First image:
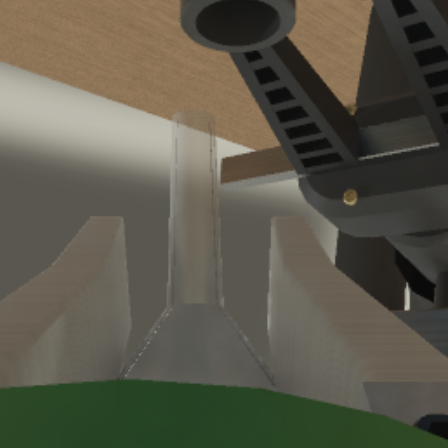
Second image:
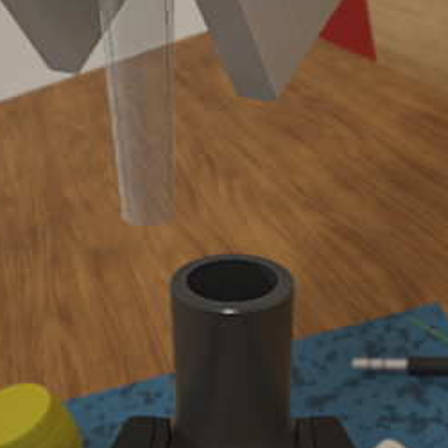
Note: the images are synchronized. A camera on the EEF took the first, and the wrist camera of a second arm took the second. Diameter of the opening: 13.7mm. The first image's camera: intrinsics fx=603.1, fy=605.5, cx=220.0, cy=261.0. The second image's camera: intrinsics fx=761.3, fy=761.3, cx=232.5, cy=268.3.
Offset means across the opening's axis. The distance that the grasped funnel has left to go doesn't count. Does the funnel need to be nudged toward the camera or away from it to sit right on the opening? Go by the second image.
Away from it
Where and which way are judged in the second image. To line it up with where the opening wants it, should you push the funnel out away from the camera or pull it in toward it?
Push out
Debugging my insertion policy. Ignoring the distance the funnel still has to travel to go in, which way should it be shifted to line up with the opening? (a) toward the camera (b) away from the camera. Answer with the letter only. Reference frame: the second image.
b
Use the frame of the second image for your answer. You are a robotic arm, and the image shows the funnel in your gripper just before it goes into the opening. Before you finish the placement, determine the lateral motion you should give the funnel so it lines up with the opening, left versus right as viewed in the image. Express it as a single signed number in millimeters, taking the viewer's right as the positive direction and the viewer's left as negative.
+11.4 mm
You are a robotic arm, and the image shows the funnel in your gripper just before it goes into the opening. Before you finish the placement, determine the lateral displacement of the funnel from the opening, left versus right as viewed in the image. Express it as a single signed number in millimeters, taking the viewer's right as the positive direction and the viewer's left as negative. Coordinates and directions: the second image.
-11.4 mm
